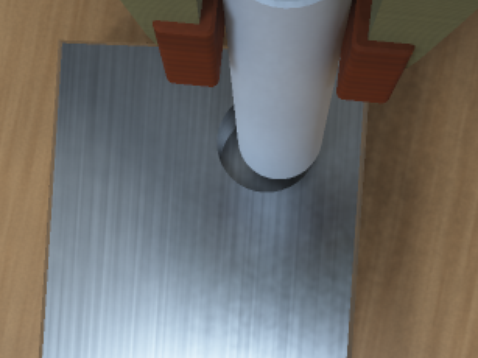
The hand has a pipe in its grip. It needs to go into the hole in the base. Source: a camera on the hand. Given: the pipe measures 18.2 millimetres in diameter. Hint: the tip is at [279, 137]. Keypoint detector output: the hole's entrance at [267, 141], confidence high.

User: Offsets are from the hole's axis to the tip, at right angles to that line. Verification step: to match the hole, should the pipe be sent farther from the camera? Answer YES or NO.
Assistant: YES
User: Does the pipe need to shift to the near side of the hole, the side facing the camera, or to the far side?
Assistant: far
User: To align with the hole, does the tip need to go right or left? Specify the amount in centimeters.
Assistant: left, 0.27 cm
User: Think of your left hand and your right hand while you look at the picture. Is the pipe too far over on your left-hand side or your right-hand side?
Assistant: It's too far over on the right-hand side.
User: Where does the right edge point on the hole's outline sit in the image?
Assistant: [318, 142]
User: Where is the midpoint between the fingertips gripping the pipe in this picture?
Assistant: [282, 43]
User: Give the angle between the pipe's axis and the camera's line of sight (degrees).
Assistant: 17°
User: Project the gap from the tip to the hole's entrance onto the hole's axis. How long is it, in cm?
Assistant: 0.52 cm
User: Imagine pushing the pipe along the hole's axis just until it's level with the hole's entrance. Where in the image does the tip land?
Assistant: [279, 144]
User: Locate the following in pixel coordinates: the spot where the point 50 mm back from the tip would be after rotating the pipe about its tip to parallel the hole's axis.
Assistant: [284, 39]
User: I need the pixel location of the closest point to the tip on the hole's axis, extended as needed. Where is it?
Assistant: [267, 134]
